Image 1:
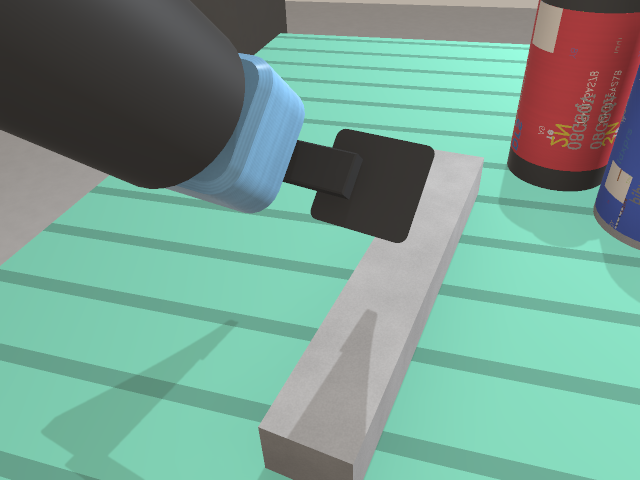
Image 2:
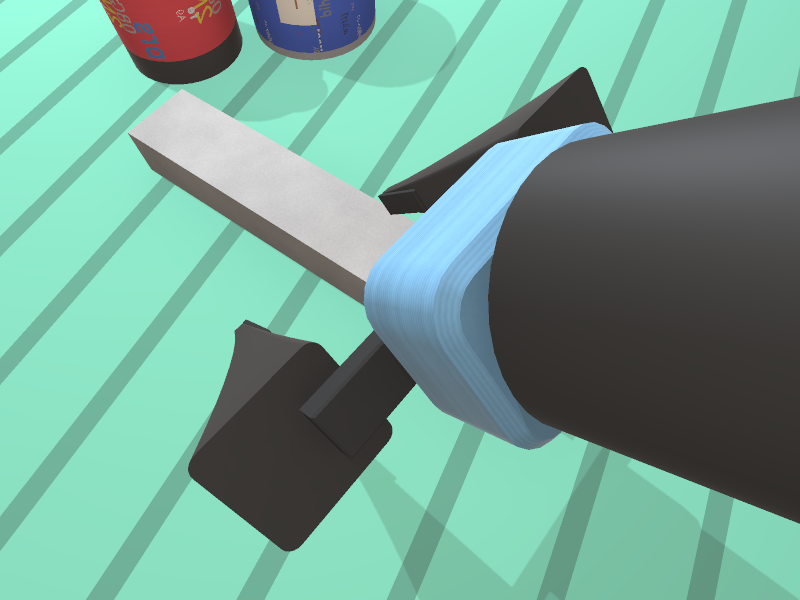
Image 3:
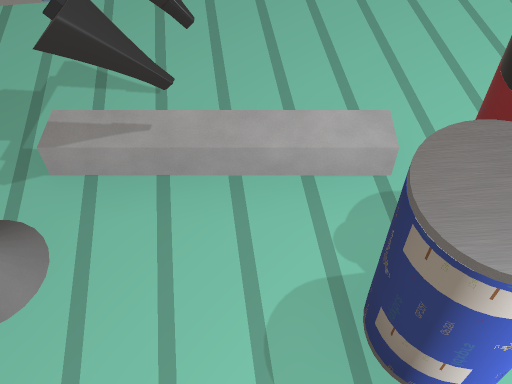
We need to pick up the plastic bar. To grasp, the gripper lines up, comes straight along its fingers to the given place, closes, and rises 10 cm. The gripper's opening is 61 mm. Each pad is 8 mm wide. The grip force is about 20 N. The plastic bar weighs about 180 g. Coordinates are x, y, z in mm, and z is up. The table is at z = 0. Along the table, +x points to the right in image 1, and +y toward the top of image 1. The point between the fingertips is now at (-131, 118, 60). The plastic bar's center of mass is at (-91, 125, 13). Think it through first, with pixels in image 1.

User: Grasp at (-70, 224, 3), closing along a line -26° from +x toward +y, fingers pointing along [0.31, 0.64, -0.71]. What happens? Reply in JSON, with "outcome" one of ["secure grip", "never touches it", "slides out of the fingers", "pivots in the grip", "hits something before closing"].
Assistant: Open fingertips: (371, 179) and (460, 197)
Their height above the table: 3 mm
Way in: a finger hits the plastic bar at (454, 187).
Answer: {"outcome": "hits something before closing"}
